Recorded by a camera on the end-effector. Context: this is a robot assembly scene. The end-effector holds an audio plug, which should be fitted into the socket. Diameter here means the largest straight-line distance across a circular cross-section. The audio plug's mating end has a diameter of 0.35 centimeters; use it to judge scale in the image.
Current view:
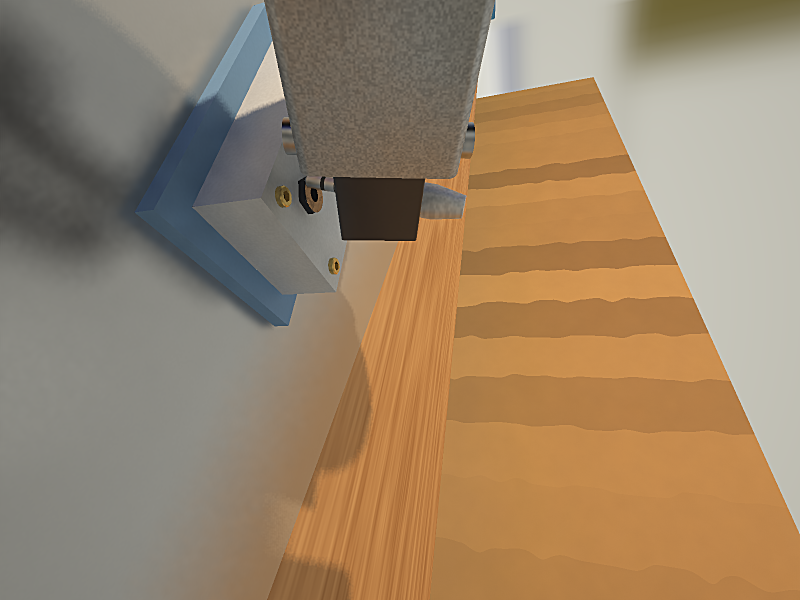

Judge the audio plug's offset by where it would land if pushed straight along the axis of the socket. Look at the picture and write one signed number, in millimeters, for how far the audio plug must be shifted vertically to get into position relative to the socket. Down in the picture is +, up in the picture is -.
+4 mm

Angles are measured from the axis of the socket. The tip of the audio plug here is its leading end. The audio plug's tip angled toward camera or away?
toward

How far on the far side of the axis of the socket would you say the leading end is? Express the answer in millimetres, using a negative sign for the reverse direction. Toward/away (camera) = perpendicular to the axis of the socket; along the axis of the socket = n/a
-3

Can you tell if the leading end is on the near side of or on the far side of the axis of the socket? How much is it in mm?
Near side, 3 mm

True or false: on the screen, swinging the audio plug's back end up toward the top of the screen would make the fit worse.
False

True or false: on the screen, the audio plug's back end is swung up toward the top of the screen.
False
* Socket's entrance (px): (314,194)
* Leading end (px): (307,180)
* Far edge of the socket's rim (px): (317,193)
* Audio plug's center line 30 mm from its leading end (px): (425,200)
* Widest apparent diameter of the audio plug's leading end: 10 px
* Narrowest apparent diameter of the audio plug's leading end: 4 px
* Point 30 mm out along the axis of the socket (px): (428,179)
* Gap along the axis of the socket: 0 mm
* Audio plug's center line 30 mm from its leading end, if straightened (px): (425,163)
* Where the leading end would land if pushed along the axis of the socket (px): (305,180)
